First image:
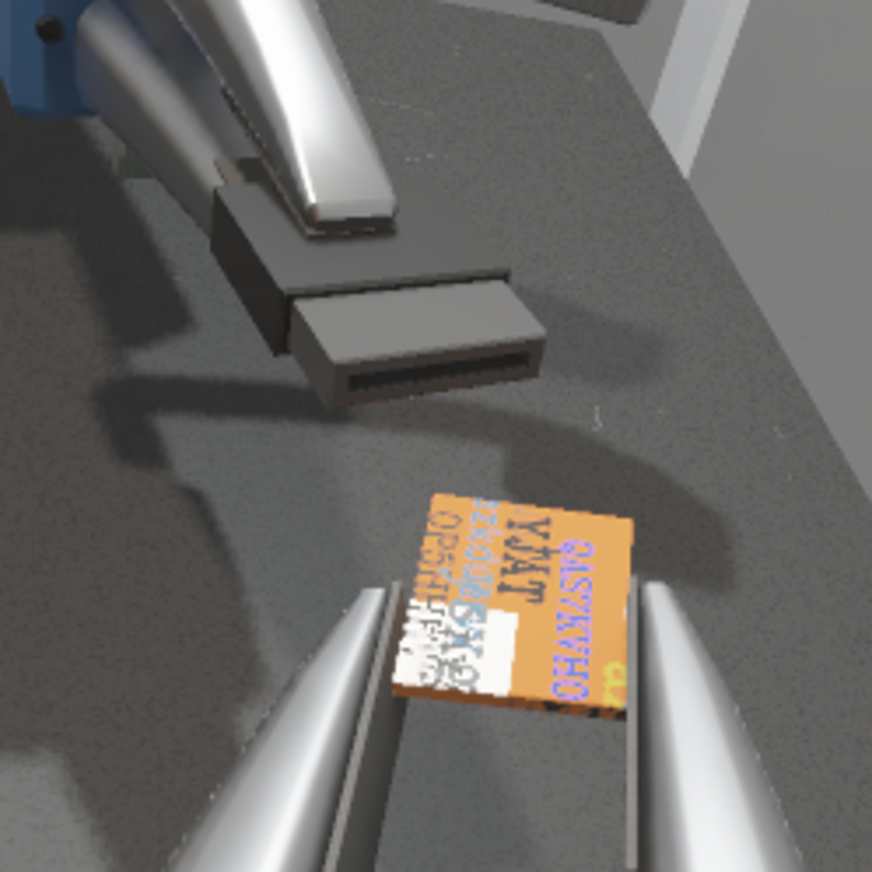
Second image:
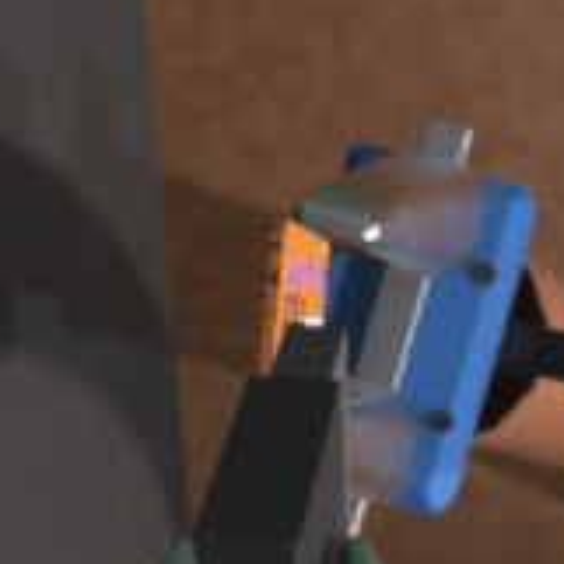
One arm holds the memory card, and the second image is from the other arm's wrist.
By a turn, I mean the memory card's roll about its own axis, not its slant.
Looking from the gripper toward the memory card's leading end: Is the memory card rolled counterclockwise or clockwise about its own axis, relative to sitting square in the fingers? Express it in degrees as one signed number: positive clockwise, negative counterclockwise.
10
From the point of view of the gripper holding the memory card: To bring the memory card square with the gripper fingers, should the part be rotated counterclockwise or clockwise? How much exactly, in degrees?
Counterclockwise, 10°
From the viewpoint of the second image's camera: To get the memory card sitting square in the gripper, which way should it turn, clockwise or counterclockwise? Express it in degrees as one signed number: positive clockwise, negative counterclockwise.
10
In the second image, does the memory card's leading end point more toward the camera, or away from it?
Toward
